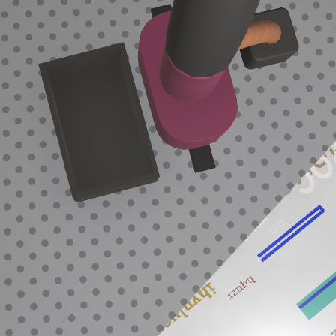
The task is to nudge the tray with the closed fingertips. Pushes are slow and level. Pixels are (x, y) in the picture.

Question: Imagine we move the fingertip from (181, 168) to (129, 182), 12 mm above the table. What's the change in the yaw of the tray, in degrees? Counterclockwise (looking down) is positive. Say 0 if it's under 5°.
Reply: -25
